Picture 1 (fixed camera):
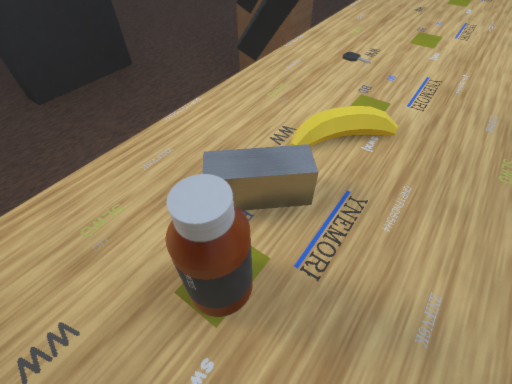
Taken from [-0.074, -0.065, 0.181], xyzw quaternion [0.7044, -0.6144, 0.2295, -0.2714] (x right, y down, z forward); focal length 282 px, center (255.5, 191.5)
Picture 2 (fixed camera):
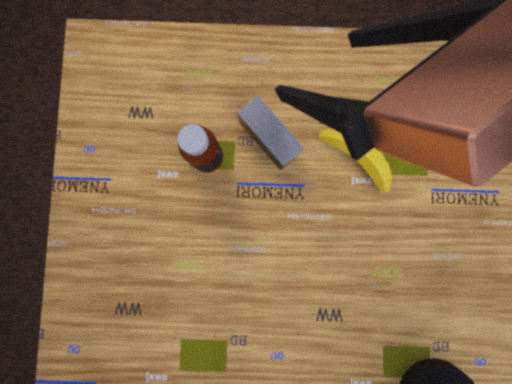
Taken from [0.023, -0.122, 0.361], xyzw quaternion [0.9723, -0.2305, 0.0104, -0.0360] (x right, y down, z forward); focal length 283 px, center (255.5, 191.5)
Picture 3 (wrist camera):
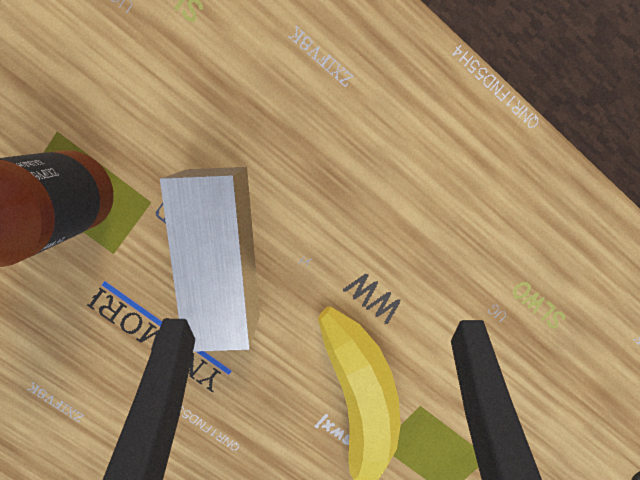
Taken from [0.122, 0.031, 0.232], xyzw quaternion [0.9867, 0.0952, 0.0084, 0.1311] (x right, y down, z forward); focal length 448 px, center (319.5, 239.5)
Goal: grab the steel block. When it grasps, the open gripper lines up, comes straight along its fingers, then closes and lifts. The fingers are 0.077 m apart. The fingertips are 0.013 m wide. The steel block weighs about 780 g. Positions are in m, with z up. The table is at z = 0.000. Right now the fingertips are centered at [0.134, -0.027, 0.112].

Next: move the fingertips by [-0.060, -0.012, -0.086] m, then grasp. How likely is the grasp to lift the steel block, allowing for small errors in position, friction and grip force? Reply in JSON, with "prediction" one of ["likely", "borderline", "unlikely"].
{"prediction": "likely"}

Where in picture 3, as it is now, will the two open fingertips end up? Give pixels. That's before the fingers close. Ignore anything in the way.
[115, 248] and [276, 249]

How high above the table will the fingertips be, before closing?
0.026 m
